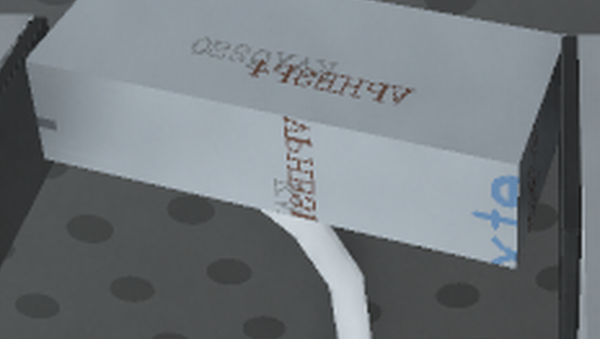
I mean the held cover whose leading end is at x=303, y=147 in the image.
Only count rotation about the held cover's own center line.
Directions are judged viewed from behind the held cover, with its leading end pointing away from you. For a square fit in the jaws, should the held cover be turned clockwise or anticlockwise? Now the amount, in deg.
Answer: 12.7° anticlockwise
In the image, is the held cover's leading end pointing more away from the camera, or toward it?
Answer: Away
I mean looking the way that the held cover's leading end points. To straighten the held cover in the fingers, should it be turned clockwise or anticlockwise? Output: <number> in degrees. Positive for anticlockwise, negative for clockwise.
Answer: 12.7
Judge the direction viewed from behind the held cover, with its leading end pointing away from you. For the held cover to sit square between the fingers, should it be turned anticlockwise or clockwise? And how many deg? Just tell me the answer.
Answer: 12.7° anticlockwise
